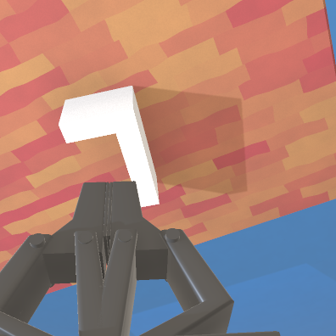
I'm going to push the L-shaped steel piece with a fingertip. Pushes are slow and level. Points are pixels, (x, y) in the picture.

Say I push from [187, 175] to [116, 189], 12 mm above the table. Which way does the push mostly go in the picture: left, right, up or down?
left

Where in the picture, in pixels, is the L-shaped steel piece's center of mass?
[123, 140]

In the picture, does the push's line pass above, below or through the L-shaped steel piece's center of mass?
Below it

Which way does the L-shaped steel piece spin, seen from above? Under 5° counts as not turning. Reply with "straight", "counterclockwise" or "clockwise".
clockwise
